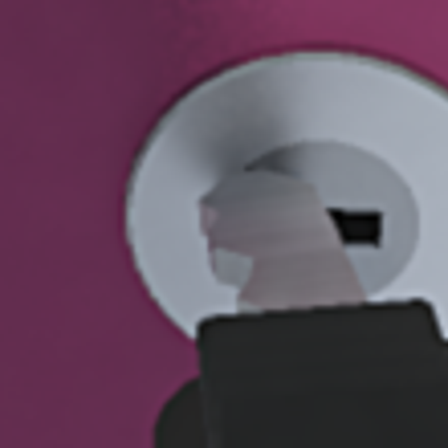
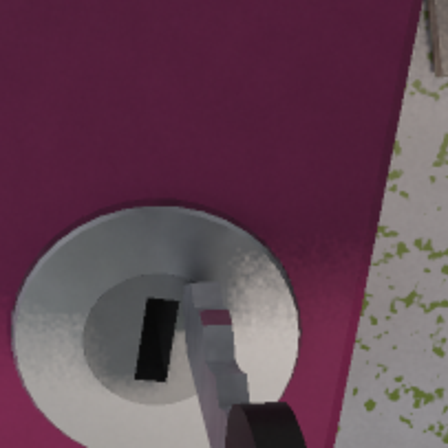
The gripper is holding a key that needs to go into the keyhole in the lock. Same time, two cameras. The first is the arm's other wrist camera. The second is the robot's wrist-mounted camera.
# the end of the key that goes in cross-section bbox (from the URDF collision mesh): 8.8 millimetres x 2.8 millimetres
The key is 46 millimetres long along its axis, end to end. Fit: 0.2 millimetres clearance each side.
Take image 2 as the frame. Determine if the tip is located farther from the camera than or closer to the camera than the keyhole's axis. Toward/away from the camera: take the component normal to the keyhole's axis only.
closer

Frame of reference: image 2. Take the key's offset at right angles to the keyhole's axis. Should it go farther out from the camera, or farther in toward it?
Farther out from the camera, 4.3 mm.

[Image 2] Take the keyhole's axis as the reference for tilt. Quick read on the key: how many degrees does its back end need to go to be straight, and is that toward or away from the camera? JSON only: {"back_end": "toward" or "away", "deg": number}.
{"back_end": "toward", "deg": 10}

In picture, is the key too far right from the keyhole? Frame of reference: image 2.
Yes

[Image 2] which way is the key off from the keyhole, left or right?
right

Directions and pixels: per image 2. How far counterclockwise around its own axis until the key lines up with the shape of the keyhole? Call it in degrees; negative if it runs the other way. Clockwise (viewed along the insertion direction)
-7

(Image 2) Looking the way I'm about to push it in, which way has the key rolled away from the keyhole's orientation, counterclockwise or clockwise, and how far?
Counterclockwise, 7°.

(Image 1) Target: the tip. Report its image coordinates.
(246, 187)

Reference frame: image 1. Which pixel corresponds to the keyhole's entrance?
(319, 225)

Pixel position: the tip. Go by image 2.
(197, 296)

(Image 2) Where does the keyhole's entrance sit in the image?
(156, 340)

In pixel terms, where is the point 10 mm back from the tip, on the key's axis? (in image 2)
(217, 368)

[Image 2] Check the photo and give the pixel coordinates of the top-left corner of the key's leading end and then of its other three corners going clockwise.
(184, 286), (212, 285), (210, 306), (182, 307)

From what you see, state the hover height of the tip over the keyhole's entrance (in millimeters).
0.5

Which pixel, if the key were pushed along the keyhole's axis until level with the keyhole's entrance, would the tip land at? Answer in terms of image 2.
(196, 293)

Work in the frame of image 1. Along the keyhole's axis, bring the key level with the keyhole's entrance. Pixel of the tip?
(246, 184)
